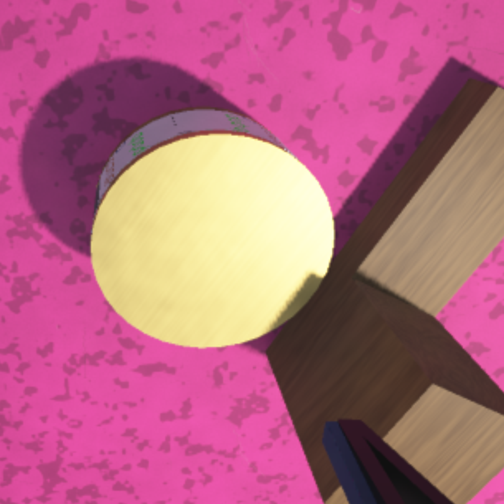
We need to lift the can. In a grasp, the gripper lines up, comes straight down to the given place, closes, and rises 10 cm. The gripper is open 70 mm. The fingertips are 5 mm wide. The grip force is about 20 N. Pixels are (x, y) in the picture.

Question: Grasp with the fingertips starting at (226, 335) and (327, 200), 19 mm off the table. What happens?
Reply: It slips out as the fingers close.
